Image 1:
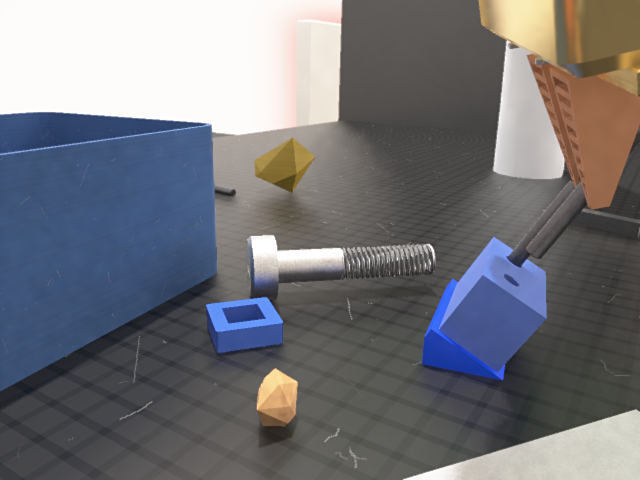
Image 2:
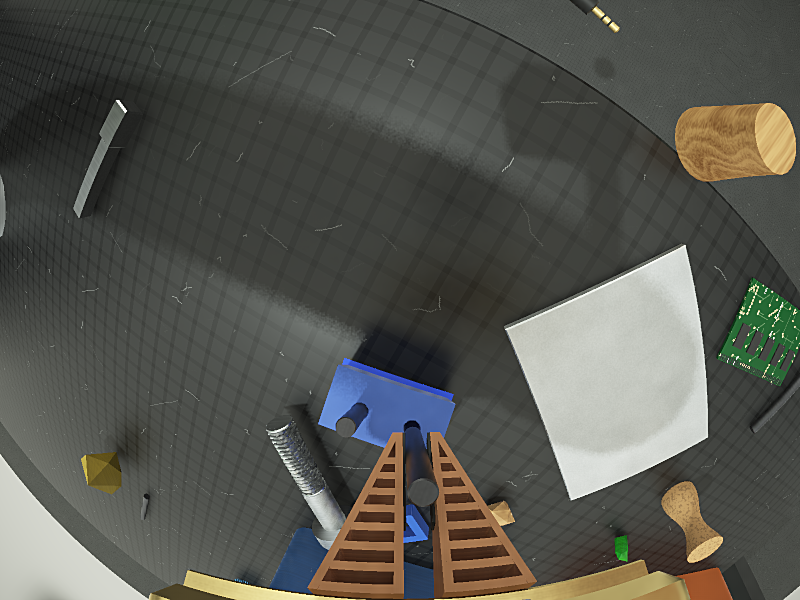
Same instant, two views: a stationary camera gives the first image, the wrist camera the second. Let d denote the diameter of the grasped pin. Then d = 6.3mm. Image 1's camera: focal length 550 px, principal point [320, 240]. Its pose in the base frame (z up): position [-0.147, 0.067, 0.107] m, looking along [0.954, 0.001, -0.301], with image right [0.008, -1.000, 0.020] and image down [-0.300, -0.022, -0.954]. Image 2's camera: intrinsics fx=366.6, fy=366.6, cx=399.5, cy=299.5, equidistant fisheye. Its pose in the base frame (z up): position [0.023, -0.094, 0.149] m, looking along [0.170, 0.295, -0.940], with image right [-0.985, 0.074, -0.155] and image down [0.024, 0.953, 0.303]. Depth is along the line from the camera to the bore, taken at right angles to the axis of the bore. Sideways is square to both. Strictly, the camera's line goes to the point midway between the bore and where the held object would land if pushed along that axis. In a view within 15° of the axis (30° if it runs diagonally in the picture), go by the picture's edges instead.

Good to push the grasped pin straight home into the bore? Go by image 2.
Yes. It's lined up and straight, so guide it straight in.
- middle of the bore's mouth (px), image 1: [511, 280]
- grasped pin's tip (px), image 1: [532, 254]
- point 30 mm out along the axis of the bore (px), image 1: [565, 216]
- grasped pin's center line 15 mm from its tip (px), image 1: [560, 221]
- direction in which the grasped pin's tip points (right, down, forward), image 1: [-0.47, 0.77, 0.43]
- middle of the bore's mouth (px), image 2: [411, 428]
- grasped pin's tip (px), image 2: [412, 434]
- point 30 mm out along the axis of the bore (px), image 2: [414, 444]
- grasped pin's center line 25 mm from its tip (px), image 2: [415, 450]
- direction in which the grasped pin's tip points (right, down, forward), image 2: [0.00, 0.17, 0.98]
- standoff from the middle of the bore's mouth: 12.6 mm
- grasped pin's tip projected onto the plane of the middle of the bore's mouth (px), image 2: [411, 429]
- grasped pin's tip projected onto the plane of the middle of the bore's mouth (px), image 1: [511, 279]
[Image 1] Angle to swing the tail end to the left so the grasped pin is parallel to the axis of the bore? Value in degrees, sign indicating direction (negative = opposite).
0
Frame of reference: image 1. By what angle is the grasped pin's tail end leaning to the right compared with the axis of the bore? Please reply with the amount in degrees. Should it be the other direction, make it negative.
0
